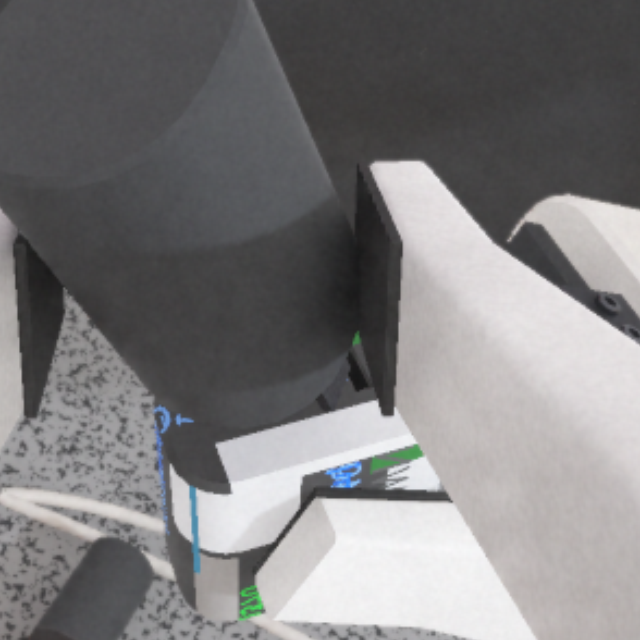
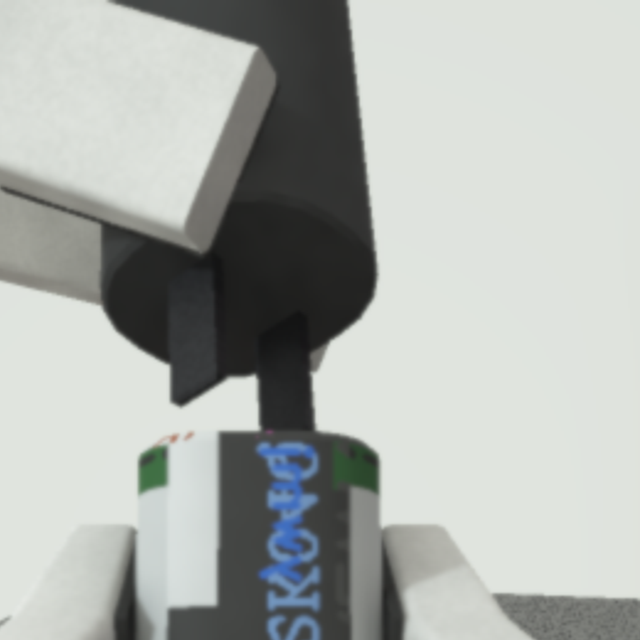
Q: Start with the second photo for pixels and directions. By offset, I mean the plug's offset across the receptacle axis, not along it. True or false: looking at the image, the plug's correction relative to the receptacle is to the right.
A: True

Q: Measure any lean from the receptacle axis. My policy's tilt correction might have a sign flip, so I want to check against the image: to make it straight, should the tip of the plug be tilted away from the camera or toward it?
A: The tip should be tilted away from the camera.

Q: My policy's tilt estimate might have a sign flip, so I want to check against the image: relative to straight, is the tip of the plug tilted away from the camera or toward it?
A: The tip is tilted toward the camera.

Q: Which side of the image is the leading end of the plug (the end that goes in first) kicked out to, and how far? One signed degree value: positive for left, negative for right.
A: -3°

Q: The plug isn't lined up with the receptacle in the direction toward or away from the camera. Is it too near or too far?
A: Too far

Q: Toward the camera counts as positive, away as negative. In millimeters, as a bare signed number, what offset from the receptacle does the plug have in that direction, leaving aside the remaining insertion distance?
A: -4.0
